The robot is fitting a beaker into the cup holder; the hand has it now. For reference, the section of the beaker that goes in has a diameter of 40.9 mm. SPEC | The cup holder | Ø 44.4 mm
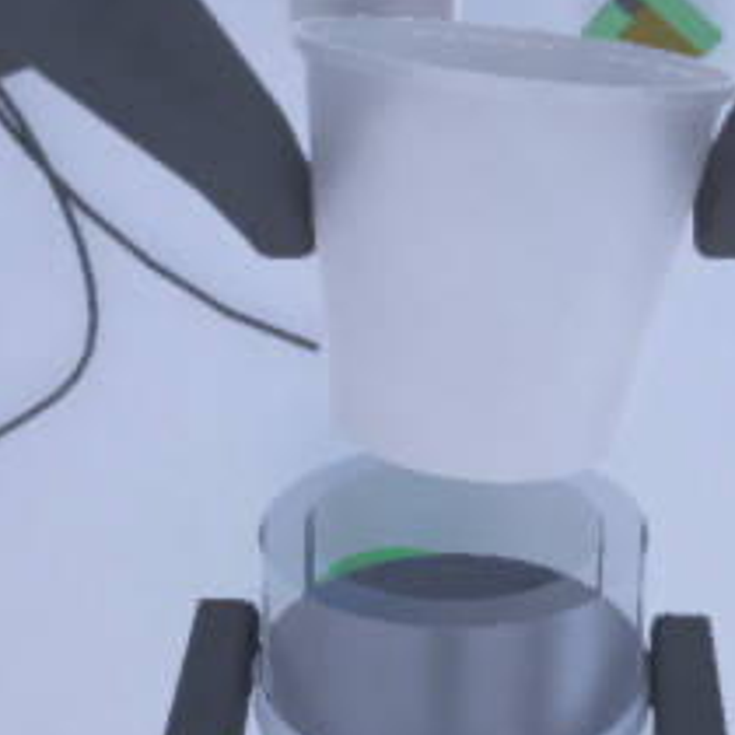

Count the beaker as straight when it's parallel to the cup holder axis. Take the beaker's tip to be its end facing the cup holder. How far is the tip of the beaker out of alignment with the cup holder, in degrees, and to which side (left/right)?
5 degrees, left
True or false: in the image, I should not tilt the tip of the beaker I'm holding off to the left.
True
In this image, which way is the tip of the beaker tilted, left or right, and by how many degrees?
Left, 5 degrees
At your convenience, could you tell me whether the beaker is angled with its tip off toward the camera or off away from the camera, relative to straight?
Away
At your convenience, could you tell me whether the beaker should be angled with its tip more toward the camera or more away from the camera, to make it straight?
Toward
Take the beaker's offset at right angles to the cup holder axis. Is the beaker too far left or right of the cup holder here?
right
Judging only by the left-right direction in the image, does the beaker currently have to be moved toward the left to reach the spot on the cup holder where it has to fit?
Yes
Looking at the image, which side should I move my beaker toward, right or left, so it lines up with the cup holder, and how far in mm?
Left, 2.5 mm
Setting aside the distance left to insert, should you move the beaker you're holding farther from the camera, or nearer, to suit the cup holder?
Farther
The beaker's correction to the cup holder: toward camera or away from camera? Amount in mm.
Away from camera, 7.5 mm.
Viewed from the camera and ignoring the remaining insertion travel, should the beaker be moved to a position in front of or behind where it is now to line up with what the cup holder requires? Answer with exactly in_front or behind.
behind
